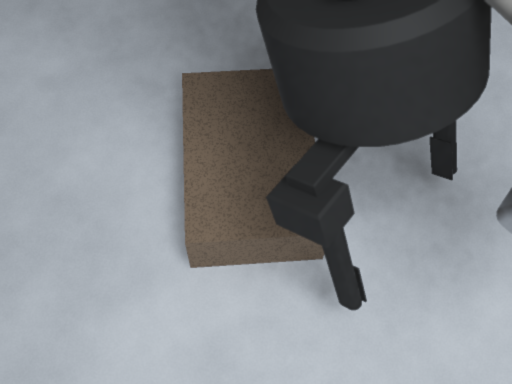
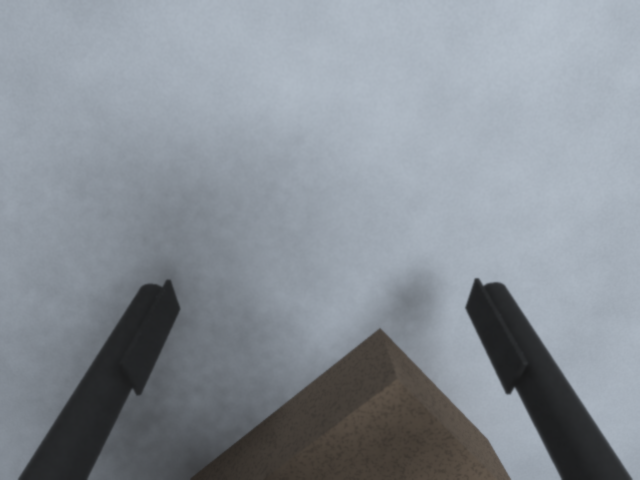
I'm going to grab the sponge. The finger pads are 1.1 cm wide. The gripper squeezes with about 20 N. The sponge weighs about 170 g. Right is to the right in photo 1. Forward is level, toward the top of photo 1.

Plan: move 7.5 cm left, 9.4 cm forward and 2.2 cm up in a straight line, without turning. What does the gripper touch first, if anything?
Nothing
